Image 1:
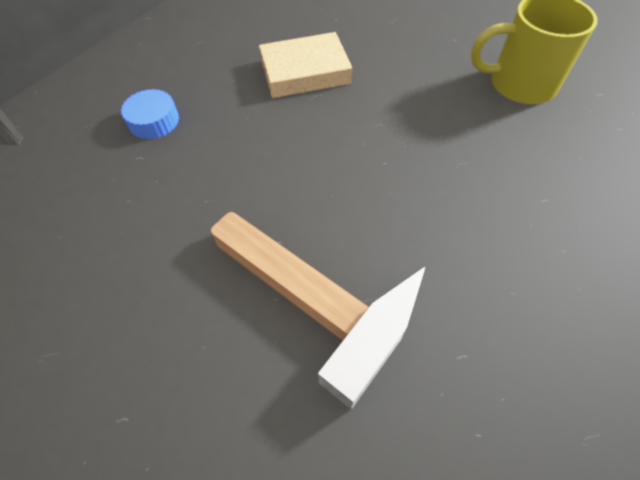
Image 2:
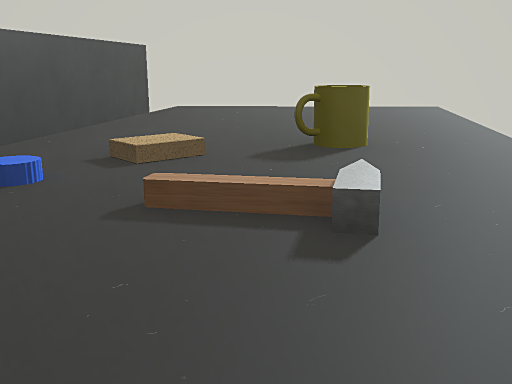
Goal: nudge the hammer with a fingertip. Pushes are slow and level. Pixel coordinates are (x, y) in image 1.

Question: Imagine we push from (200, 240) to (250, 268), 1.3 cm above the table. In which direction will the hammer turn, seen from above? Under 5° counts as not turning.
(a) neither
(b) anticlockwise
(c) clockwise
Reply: a
